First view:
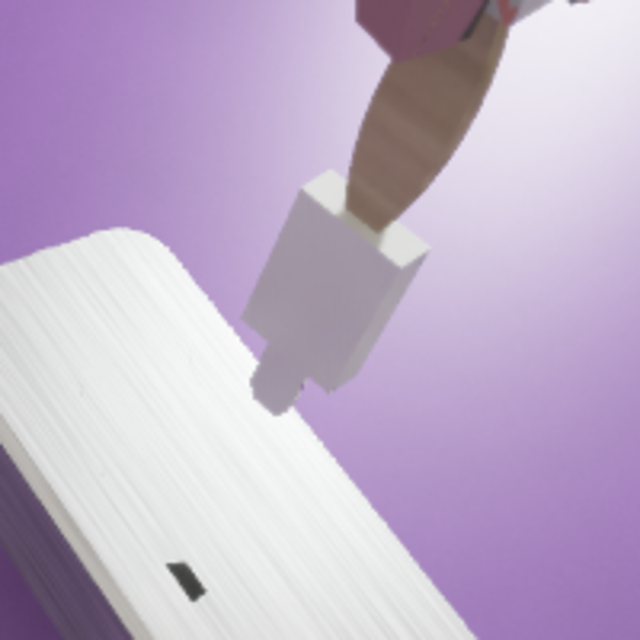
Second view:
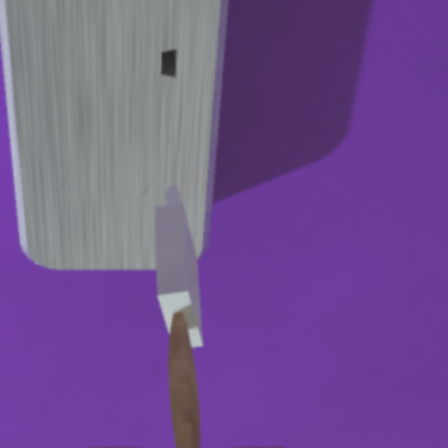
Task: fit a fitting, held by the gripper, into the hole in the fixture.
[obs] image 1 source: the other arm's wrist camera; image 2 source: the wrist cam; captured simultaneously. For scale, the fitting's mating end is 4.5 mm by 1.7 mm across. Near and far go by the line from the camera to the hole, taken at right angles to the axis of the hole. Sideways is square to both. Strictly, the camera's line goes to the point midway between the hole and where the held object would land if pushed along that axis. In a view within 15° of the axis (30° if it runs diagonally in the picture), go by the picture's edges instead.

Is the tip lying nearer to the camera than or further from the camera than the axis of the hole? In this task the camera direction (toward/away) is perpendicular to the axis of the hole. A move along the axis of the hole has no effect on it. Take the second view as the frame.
Further

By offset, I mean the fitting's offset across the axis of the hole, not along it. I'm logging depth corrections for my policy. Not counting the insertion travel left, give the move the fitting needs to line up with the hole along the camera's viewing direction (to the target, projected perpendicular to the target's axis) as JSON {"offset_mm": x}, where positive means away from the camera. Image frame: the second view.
{"offset_mm": -1.2}

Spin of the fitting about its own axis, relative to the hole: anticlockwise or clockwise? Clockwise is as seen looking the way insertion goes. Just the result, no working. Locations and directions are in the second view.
Anticlockwise
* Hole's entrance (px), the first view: (187,580)
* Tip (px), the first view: (267,405)
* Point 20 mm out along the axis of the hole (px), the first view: (253,456)
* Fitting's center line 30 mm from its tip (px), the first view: (413,125)
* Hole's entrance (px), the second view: (168,63)
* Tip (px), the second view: (174,191)
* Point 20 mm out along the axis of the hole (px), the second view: (173,155)
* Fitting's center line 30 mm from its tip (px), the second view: (183,381)
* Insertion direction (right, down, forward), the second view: [0.00, -0.69, 0.72]
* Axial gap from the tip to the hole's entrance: 25.7 mm
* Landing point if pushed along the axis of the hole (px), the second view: (168,70)
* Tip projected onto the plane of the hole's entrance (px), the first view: (181,570)
